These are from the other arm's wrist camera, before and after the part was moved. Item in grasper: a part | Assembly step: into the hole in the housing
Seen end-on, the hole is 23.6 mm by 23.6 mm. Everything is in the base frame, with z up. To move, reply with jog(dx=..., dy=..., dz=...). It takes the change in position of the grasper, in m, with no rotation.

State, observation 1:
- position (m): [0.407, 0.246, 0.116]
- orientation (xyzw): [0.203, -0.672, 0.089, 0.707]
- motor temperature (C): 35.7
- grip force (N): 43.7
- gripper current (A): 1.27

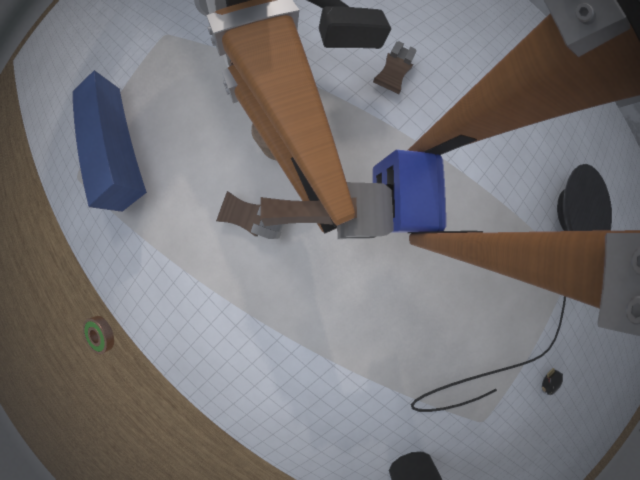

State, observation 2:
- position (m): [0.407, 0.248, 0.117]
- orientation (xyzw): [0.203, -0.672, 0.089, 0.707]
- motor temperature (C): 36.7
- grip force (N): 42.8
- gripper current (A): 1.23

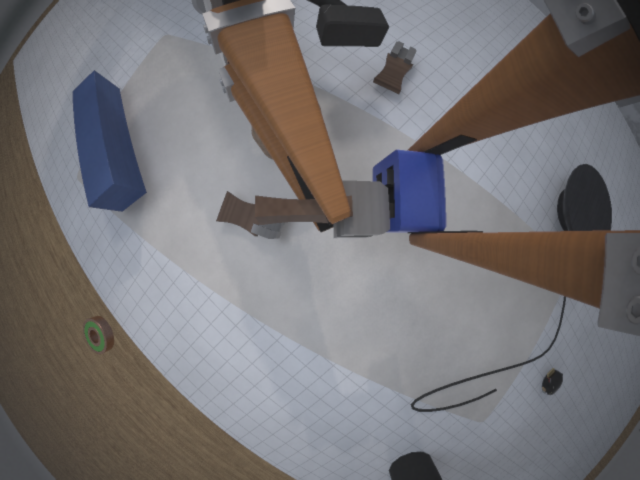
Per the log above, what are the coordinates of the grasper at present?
[0.407, 0.248, 0.117]
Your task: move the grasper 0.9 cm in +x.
jog(dx=0.009, dy=0.000, dz=0.000)
